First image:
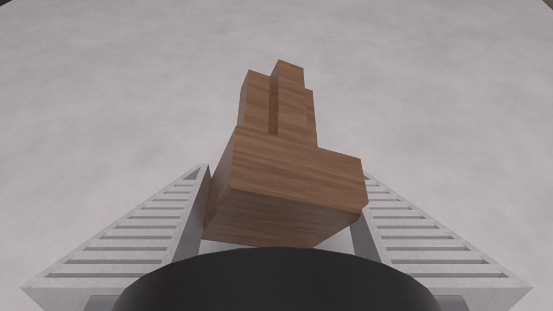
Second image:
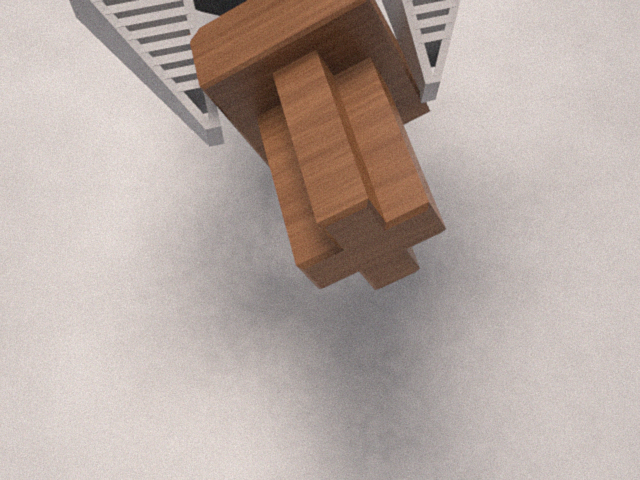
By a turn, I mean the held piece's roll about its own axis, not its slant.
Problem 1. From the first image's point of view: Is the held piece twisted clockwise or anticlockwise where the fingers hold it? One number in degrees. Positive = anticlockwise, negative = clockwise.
-23
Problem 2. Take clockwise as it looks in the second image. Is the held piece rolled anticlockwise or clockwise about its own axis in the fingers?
anticlockwise
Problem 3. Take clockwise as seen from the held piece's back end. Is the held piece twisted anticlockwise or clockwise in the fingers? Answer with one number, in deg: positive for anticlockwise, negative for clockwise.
-23
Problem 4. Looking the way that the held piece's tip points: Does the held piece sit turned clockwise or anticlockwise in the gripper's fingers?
clockwise
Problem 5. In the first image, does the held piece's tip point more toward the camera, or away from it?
away
